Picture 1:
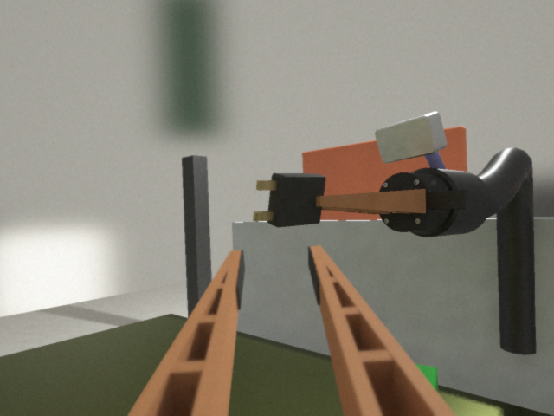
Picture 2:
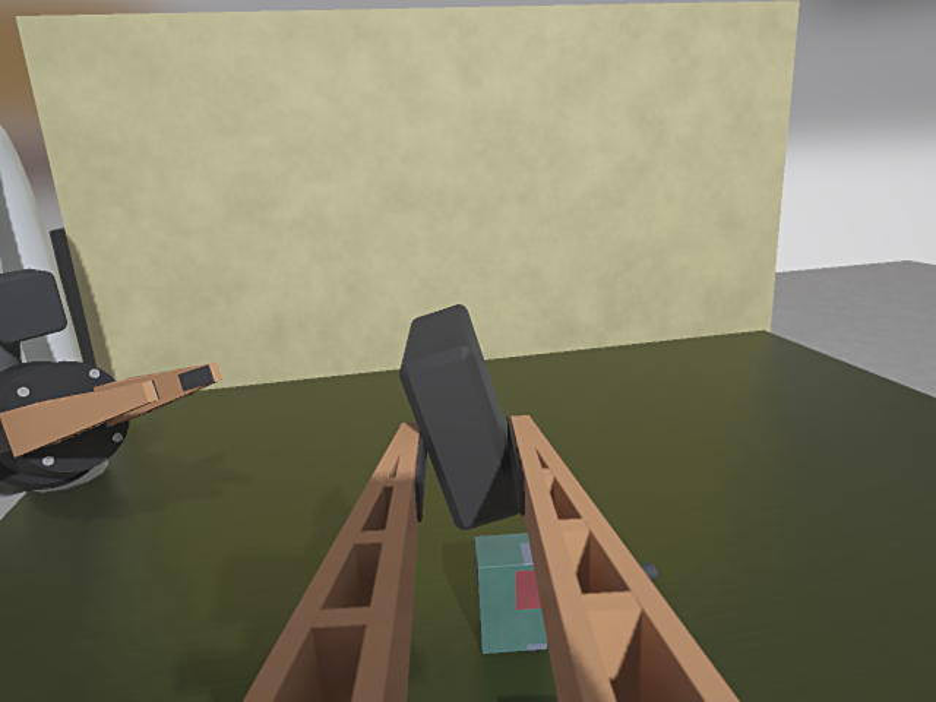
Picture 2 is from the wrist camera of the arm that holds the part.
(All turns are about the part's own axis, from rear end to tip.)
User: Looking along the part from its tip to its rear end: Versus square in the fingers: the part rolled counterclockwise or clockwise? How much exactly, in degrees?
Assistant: Clockwise, 15°

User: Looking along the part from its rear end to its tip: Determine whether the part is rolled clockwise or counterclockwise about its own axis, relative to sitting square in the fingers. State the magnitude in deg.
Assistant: Counterclockwise, 15°

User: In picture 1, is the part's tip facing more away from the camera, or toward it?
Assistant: Toward

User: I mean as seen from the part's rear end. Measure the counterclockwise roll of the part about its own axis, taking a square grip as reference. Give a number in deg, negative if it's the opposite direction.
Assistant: 15
